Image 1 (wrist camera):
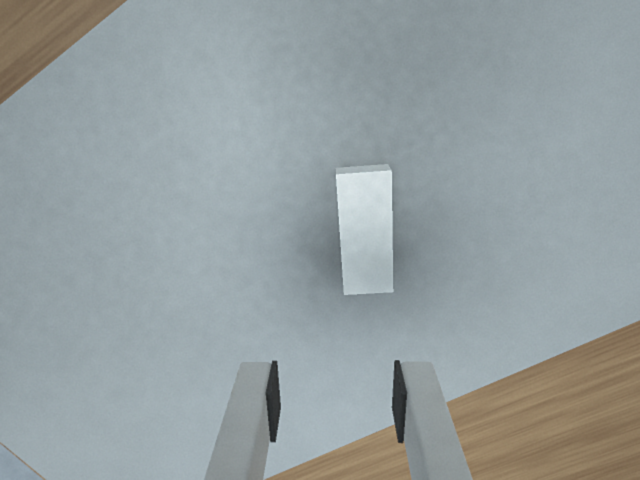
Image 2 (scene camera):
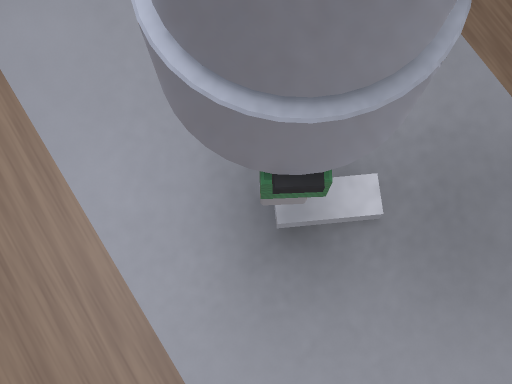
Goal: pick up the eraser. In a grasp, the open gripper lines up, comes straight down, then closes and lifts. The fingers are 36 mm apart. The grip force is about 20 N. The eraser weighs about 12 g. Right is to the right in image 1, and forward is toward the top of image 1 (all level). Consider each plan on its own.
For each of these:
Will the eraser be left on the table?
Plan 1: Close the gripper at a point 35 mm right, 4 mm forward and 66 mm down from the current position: Yes.
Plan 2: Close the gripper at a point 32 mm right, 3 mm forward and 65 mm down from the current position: Yes.
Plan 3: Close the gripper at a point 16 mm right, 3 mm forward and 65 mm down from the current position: No.
